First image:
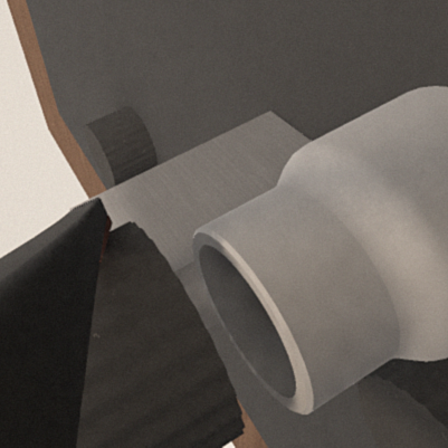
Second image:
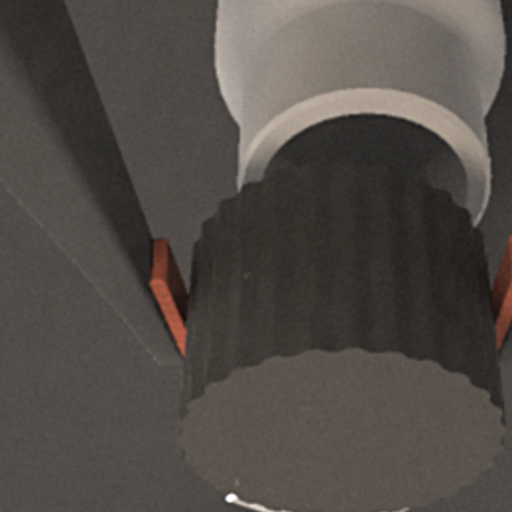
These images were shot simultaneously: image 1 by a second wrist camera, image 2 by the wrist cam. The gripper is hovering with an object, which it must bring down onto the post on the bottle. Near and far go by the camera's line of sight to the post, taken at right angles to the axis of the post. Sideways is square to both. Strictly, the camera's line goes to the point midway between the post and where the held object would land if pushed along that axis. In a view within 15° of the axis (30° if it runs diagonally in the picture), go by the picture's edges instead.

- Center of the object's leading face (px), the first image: x=179, y=321
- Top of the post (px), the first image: x=242, y=318
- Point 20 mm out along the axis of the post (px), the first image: x=149, y=373
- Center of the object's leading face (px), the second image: x=339, y=272
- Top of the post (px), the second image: x=364, y=197
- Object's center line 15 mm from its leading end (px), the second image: x=340, y=357
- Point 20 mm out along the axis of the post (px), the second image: x=367, y=304
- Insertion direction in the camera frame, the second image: [-0.01, -0.87, 0.49]
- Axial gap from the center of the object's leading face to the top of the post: 10.5 mm
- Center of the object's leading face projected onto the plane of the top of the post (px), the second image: x=338, y=219
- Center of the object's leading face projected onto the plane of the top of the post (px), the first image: x=225, y=295
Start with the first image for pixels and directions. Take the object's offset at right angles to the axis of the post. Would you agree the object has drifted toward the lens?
No
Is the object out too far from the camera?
Yes
